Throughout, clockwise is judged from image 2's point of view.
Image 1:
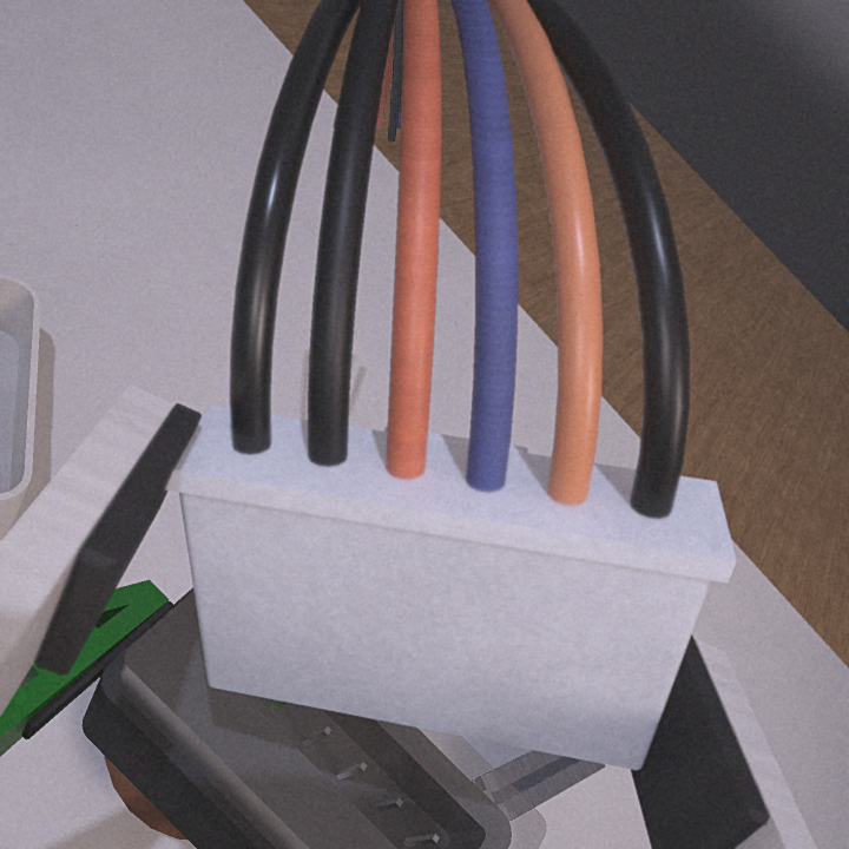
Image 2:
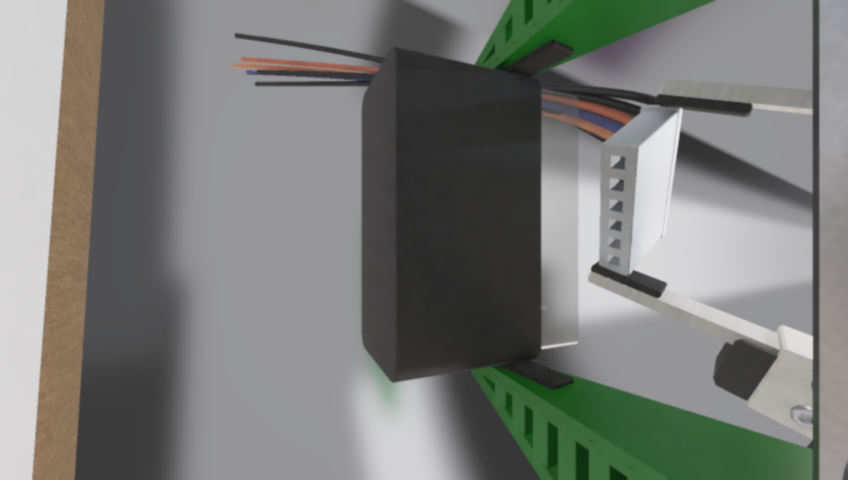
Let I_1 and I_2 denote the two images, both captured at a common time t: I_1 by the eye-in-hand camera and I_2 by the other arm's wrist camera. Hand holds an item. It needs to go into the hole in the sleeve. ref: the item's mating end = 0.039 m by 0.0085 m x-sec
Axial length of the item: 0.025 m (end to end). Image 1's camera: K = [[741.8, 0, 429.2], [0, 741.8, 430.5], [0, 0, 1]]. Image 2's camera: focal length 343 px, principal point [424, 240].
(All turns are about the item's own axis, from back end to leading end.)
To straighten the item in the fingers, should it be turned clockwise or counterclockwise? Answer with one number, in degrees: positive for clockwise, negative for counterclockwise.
8
